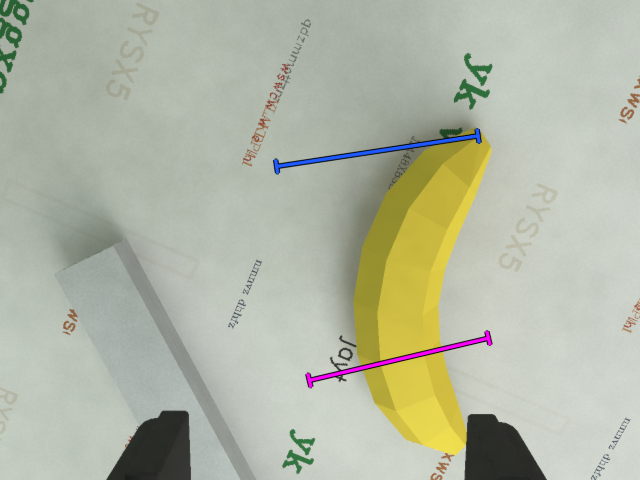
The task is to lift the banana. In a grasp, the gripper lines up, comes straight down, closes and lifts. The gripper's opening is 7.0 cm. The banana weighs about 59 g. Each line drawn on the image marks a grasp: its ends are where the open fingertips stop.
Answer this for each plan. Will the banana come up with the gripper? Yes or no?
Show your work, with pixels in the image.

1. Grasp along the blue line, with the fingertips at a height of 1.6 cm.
Open fingertips: (276, 166) and (478, 135)
Way in: clear.
The fingers overlap it by 0.6 cm from their tips.
They meet a corner or a slope.
That's too steep for friction to hold.
Answer: No
